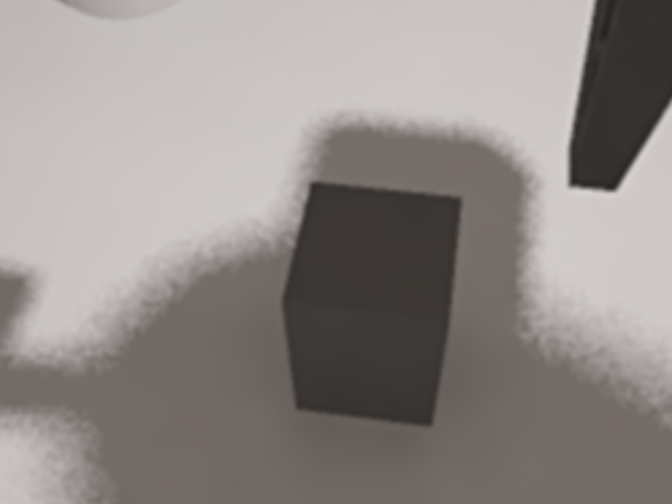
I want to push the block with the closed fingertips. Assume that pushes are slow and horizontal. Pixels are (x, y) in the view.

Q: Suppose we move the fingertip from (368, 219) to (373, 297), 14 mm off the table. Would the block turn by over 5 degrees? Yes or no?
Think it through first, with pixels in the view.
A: In the view, it goes mostly down.
The center of mass is at (374, 309). Projected to the push's height, it's at (373, 329).
The push's line passes through the center of mass.
Pushing down, through the center of mass, slides it with almost no turn.
Answer: No
